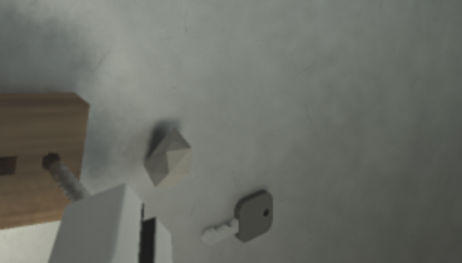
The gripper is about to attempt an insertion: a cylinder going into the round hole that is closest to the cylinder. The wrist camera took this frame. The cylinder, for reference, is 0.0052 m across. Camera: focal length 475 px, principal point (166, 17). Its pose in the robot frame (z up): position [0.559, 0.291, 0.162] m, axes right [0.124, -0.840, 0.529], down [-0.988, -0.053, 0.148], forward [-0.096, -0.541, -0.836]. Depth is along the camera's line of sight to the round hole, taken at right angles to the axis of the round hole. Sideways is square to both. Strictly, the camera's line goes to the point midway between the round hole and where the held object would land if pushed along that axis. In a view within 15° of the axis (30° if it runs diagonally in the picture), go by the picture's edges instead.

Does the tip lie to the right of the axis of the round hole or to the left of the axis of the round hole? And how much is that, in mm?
0.1 mm left

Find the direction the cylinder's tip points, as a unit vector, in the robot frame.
[0.00, 0.00, -1.00]

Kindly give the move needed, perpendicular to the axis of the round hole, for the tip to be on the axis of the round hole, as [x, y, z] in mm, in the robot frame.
[-1.9, -1.6, 0.0]

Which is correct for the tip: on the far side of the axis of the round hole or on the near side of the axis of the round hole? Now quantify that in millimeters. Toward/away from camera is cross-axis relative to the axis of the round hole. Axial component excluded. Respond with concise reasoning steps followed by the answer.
Tip at (56, 168), round hole at (51, 161)
Gap along the axis ≈ 9.4 mm
Pushed straight in, it lands at (47, 157)
Its miss has a component of 6.5 px to the near side
Scale that way ≈ 2.56 px/mm
Offset = 6.5 / 2.56 = 2.5 mm
Final answer: 2.5 mm to the near side

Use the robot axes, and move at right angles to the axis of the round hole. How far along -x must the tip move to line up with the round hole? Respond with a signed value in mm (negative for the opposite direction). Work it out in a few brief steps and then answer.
Move right ≈ 0.1 mm, along [0.64, -0.77, 0.00]
Move to the far side ≈ 2.5 mm, along [-0.77, -0.64, 0.00]
x: 0.1 × 0.64 + 2.5 × -0.77 = -1.9 mm
Final answer: 1.9

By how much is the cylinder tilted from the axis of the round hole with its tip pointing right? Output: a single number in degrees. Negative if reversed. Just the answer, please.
0

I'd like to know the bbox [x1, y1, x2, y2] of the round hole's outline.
[42, 152, 60, 170]

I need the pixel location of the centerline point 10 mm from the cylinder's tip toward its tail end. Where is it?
(68, 182)

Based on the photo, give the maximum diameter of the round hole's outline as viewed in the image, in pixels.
20

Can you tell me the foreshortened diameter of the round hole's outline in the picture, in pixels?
16

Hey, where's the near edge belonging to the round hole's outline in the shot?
(46, 155)

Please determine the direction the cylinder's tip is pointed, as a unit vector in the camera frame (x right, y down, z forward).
[-0.53, -0.15, 0.84]
